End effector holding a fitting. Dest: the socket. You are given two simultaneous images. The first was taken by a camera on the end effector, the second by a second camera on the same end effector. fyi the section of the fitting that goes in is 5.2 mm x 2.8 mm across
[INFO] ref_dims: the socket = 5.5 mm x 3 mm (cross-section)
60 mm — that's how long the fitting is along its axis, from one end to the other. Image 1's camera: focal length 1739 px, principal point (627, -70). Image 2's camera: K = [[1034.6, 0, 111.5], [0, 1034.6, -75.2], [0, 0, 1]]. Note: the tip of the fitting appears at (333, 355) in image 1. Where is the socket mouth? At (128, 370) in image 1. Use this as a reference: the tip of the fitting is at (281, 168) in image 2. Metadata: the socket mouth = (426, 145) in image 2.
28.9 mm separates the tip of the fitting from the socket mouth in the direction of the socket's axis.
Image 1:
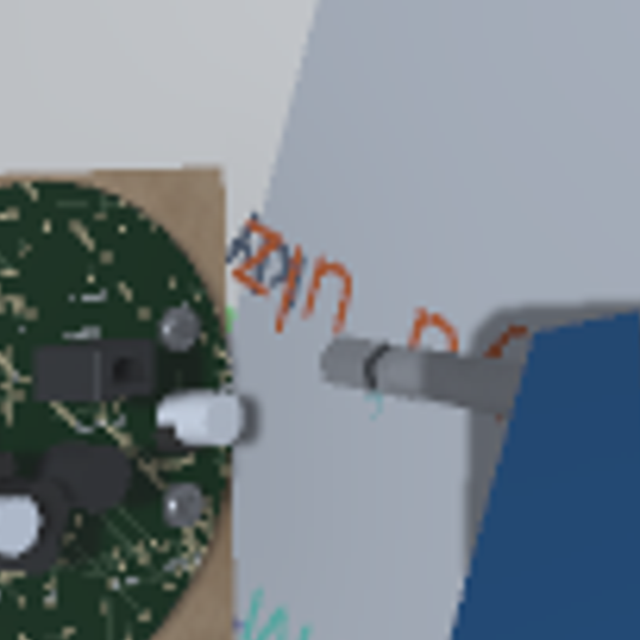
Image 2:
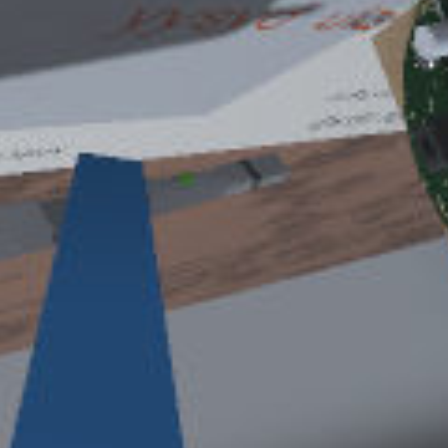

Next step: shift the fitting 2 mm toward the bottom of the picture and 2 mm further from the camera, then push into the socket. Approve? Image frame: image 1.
No. That move goes the wrong way. Tilt the fitting's back end 8° toward the top of the picture, pivoting on its tip. Twist it 34° clockwise, as seen from its back end. Shift the fitting 2 mm toward the bottom of the picture and 2 mm nearer to the camera. Then guide it straight in.
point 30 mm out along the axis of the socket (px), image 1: (326, 373)
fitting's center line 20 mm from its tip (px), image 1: (480, 383)
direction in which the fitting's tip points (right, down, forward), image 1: [-0.83, -0.01, 0.56]
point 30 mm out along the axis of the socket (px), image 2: (284, 179)
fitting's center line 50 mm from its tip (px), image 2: (18, 229)
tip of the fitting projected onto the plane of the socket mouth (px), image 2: (417, 136)
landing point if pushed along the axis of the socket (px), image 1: (143, 354)
